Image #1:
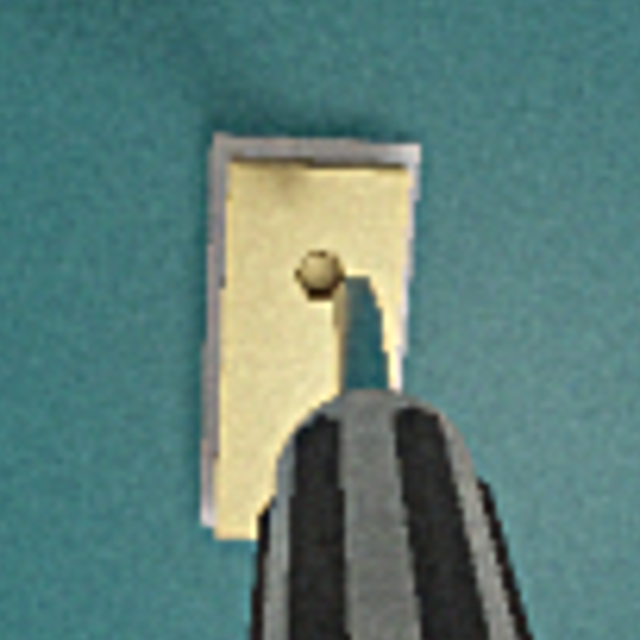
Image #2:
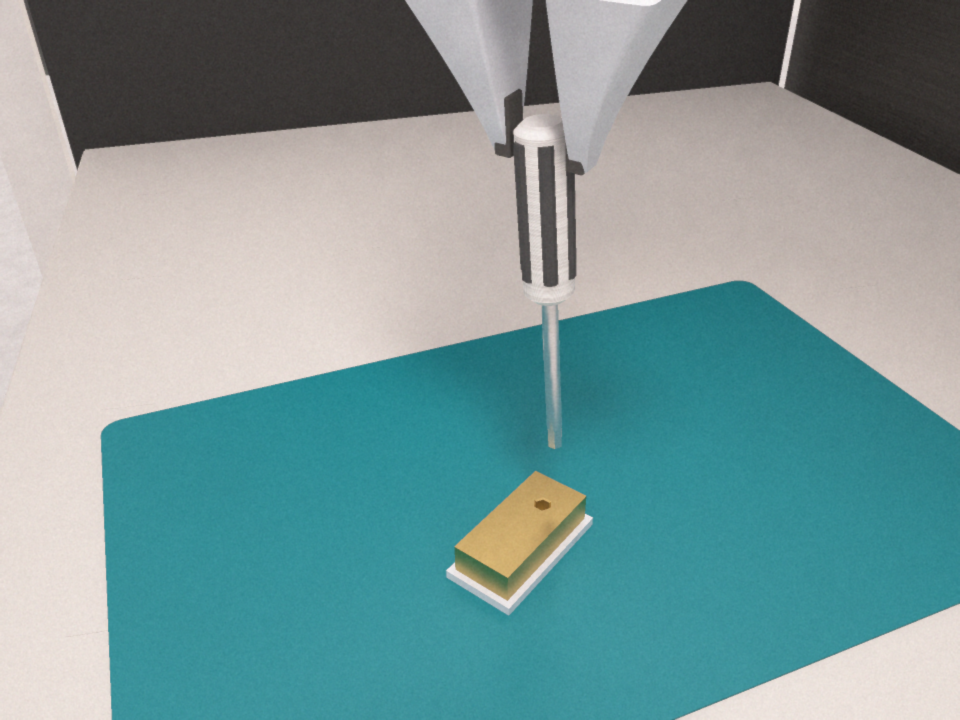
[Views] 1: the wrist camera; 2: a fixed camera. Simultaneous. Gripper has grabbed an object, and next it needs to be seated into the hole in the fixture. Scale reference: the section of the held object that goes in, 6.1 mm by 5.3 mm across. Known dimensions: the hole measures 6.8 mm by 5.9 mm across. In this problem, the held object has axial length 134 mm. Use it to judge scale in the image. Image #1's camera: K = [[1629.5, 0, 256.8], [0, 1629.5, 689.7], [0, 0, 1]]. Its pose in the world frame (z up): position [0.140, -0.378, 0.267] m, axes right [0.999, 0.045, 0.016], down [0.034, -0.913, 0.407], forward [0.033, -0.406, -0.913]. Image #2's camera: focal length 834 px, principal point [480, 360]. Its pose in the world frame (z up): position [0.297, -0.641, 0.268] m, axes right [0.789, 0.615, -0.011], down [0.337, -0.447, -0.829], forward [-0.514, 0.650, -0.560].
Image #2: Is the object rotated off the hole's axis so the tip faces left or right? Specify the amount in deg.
right, 4 deg
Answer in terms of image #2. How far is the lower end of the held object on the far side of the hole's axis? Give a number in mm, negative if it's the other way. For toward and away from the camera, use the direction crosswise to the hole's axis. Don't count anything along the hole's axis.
1
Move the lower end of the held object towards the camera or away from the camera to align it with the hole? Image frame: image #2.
towards
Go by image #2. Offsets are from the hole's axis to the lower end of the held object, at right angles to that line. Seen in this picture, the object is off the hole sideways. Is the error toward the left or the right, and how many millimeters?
Toward the right, 4 mm
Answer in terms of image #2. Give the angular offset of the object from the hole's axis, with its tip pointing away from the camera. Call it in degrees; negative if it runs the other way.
1
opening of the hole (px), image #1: [321, 276]
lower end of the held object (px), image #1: [355, 295]
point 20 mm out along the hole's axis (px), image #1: [328, 301]
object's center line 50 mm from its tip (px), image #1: [366, 410]
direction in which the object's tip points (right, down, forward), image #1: [0.03, -0.46, 0.89]
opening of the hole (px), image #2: [542, 503]
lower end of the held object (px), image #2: [555, 444]
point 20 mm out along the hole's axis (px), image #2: [544, 468]
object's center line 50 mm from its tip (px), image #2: [551, 342]
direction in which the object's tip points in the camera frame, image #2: [0.08, 0.82, 0.57]
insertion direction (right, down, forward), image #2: [0.01, 0.83, 0.56]
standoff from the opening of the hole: 32 mm
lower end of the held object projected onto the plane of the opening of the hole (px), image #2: [552, 502]
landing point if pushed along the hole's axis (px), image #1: [340, 255]
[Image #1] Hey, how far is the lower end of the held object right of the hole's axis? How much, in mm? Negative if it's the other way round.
3
